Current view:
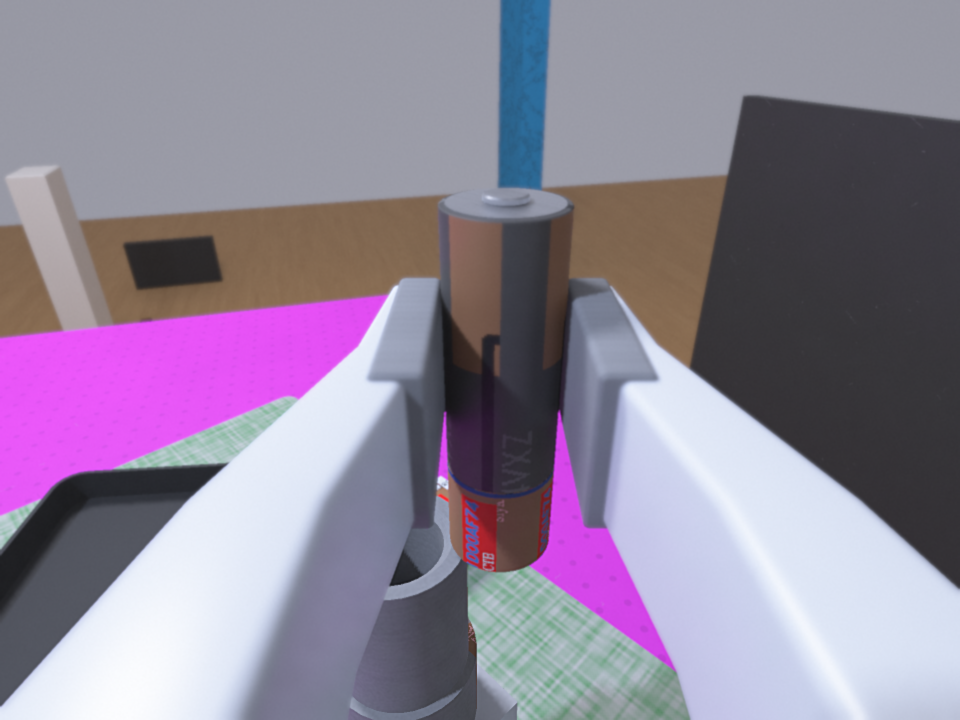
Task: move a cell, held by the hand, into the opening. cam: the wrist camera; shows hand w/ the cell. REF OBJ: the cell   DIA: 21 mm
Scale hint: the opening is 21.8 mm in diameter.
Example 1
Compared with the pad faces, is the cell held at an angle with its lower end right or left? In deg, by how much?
0.0 degrees

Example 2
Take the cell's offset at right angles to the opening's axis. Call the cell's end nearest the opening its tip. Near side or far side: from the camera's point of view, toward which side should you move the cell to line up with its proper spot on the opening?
Far side

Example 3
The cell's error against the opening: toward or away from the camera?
Toward
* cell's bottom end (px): (499, 534)
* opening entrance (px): (392, 538)
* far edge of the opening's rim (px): (395, 503)
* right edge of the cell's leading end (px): (548, 531)
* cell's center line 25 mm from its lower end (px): (501, 438)
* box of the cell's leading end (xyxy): [450, 500, 549, 573]
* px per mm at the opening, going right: 4.7
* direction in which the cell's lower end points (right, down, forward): [0.00, 0.87, 0.49]
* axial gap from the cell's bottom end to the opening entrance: 2 mm
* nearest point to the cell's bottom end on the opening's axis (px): (392, 533)
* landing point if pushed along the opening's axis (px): (499, 539)
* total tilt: 0.0 degrees
